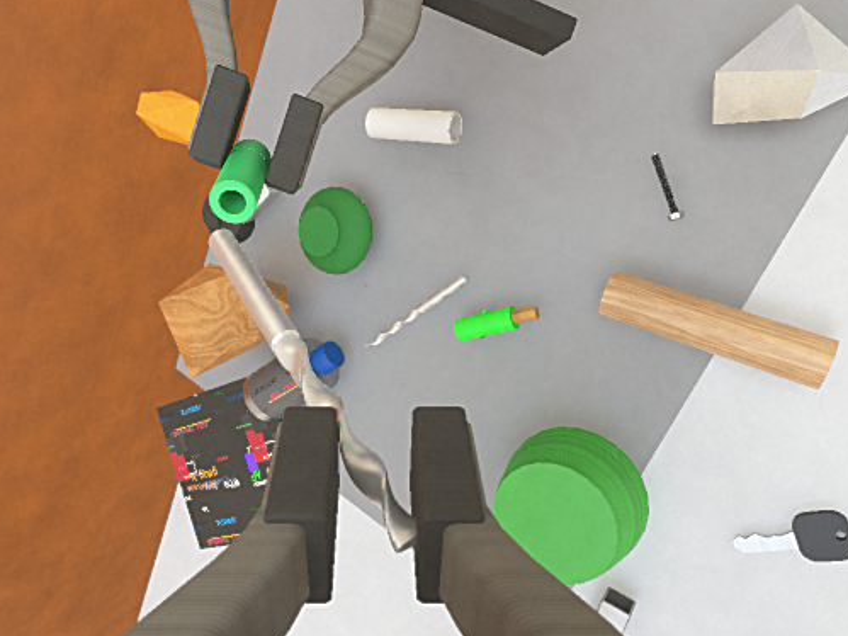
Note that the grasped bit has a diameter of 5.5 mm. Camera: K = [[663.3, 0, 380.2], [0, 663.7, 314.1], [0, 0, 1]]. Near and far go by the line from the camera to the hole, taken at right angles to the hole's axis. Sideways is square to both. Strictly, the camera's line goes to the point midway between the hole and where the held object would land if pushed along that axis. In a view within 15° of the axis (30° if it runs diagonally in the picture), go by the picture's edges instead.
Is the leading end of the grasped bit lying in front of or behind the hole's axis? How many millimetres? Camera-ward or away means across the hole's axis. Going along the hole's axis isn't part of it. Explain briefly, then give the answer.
Leading end at (220, 238), hole at (232, 202)
Gap along the axis ≈ 15.1 mm
Pushed straight in, it lands at (233, 207)
Its miss has a component of 4.3 px away from the viewer
Scale that way ≈ 3.87 px/mm
Offset = 4.3 / 3.87 = 1.1 mm
Answer: 1.1 mm behind

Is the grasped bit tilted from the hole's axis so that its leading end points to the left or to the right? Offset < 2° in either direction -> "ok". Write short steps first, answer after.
Leading end at (220, 238)
50 mm back along its center line: (323, 400)
If it were straight, that would be at (155, 397)
The difference has a component of 158.9 px to the right
At about 6.43 px/mm, that's 158.9 / 6.43 = 24.7 mm
Its tail end leans asin(24.7 / 50) = 30° that way, so its leading end points to the left
Answer: left
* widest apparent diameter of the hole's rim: 28 px
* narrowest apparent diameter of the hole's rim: 23 px
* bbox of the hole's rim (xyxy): [219, 190, 245, 215]
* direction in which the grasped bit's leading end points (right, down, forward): [-0.49, -0.60, 0.63]
